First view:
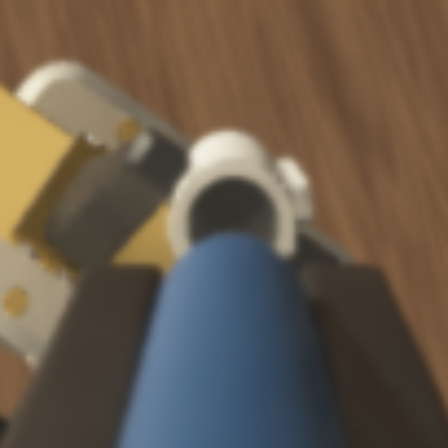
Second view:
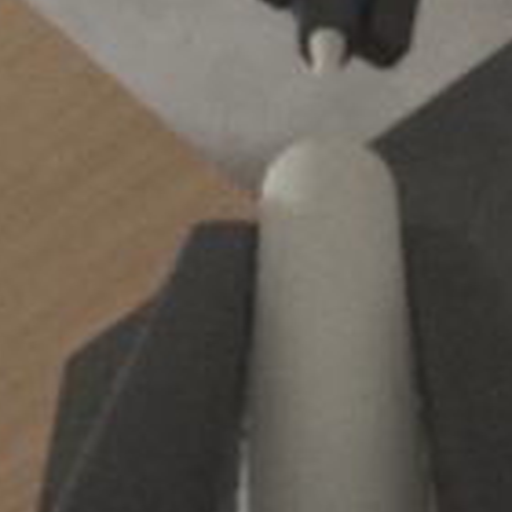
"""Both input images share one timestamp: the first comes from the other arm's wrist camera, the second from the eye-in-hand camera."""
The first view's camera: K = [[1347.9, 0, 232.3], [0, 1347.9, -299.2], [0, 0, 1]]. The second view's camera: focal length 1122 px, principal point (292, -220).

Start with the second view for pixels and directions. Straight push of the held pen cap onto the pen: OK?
Yes. It's lined up and straight, so guide it straight on.
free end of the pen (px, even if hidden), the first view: (232, 264)
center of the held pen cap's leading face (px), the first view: (232, 225)
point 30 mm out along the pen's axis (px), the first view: (232, 217)
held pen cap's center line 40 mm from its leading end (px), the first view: (229, 188)
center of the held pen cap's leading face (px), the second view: (328, 193)
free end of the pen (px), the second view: (327, 76)
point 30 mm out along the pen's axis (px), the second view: (330, 238)
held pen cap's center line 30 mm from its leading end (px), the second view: (333, 426)
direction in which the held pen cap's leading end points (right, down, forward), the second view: [0.02, -0.25, 0.97]
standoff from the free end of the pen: 22.8 mm
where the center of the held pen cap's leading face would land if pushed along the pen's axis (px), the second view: (327, 77)
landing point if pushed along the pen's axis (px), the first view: (232, 261)

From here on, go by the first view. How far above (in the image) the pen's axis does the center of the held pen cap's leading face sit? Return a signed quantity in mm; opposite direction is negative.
0.2
